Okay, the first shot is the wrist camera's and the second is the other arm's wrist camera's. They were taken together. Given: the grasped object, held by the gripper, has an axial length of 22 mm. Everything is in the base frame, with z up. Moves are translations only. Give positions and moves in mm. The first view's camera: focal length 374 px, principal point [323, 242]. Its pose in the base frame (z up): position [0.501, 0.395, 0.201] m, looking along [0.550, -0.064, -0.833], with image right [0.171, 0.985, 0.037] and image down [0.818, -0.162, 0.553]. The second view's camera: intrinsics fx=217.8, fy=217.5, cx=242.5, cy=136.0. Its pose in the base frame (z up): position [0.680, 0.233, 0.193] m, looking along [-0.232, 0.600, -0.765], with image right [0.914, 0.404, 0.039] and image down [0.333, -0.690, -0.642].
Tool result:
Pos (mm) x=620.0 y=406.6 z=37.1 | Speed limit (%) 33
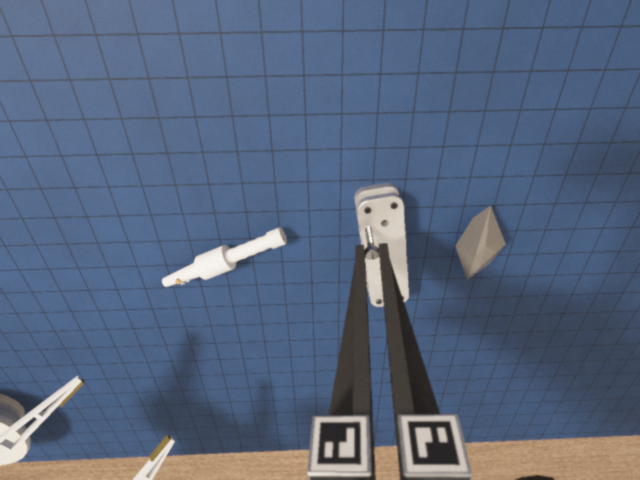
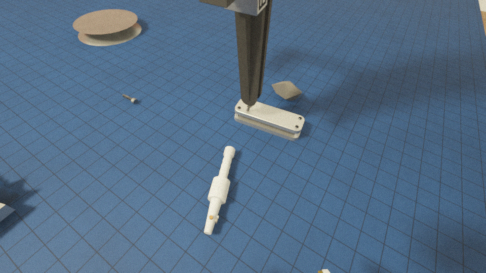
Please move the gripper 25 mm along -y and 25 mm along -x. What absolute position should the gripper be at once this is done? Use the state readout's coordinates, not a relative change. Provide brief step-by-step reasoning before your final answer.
Now at x=620.0 y=406.6 z=37.1
Move by x=-25.0 y=-25.0 z=0.0
x: 620.0 - 25.0 = 595.0
y: 406.6 - 25.0 = 381.6
z: 37.1 + 0.0 = 37.1
Final answer: x=595.0 y=381.6 z=37.1

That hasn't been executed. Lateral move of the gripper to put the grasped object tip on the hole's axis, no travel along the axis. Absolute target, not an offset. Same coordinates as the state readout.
x=619.4 y=416.7 z=37.1
